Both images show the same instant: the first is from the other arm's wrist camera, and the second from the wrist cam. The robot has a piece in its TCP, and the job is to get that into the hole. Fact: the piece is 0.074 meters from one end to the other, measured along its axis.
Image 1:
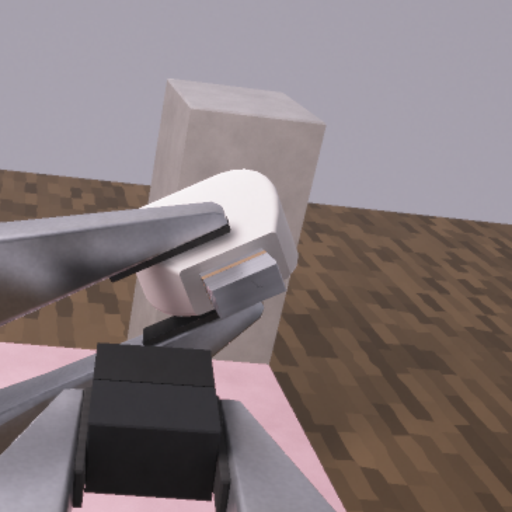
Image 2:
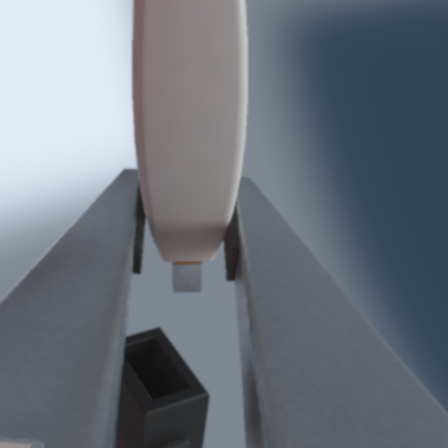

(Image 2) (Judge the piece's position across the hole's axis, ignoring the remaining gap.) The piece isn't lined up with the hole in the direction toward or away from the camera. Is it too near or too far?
Too far

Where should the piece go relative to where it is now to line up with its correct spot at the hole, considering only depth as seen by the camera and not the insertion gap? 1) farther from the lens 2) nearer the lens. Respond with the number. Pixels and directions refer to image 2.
2

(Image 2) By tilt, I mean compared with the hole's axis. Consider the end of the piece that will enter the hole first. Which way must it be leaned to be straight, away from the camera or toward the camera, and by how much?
Toward the camera, 9°

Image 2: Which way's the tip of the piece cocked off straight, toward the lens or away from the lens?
Away

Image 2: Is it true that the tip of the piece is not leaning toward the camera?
Yes

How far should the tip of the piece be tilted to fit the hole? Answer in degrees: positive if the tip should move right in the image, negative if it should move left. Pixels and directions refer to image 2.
-4°

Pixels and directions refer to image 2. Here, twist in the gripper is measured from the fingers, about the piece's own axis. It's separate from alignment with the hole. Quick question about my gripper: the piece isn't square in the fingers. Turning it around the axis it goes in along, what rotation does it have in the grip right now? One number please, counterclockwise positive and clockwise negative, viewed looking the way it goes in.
3°

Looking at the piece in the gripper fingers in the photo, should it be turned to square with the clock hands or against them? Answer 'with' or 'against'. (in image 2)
with

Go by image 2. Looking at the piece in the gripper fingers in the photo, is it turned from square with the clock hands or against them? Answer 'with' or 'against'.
against

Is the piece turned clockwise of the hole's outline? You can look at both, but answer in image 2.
Yes.

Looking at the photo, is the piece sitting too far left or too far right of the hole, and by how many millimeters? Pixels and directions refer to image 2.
Too far right, 3.9 mm
